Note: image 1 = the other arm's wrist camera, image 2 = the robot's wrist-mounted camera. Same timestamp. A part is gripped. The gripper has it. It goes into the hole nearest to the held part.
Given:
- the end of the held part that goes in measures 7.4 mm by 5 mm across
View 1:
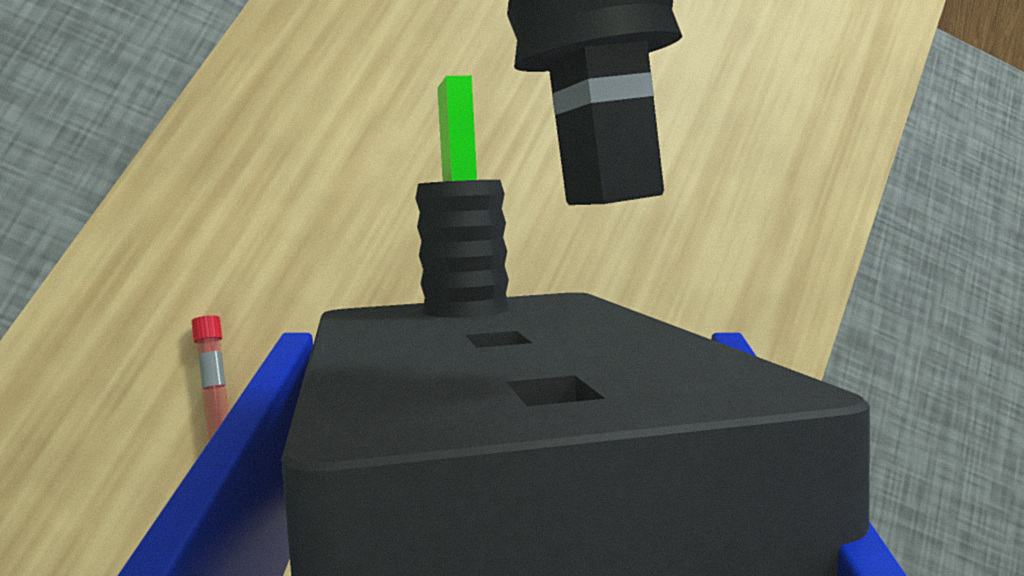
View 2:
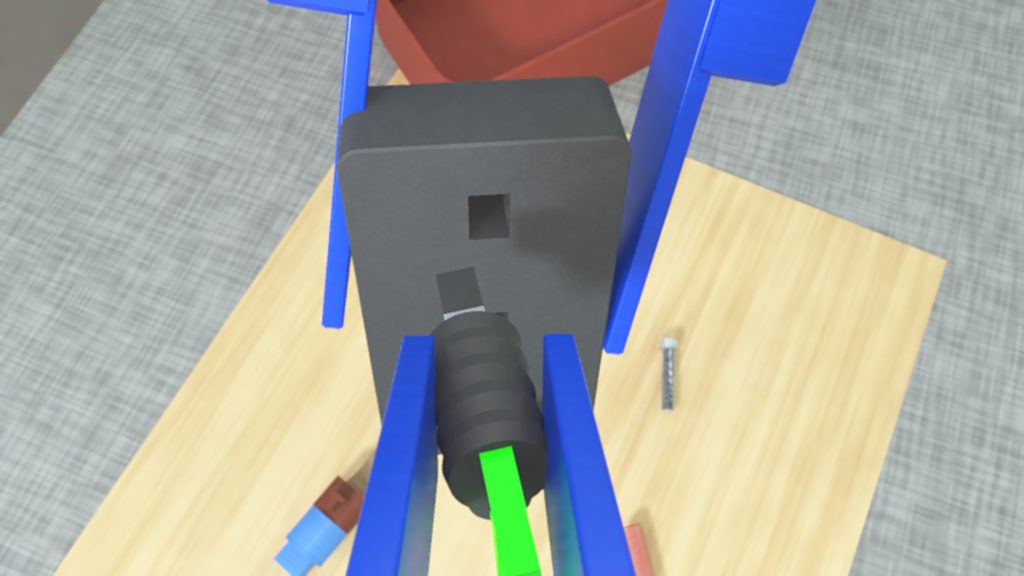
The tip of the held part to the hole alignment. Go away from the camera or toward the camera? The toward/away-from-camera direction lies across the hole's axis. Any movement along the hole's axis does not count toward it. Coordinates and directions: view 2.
away

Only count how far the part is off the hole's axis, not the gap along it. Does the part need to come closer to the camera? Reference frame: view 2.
No.

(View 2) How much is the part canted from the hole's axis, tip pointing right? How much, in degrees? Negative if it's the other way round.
-5

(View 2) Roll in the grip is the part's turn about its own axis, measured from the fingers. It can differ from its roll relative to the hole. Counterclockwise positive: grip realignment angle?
-6°

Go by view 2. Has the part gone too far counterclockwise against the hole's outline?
Yes
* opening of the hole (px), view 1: (552, 389)
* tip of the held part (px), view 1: (613, 200)
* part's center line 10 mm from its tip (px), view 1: (597, 70)
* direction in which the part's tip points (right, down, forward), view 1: [0.14, 0.98, 0.13]
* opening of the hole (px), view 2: (489, 217)
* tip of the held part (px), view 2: (458, 289)
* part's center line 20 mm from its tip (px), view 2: (485, 410)
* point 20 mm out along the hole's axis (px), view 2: (503, 317)
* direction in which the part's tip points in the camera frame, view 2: [-0.20, -0.70, 0.69]
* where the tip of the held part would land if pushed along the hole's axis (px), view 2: (452, 217)
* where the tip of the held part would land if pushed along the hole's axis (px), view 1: (619, 384)

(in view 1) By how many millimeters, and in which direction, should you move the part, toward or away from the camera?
1 mm toward the camera

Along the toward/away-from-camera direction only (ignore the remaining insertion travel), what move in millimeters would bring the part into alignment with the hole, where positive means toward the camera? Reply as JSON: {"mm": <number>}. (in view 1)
{"mm": 1}
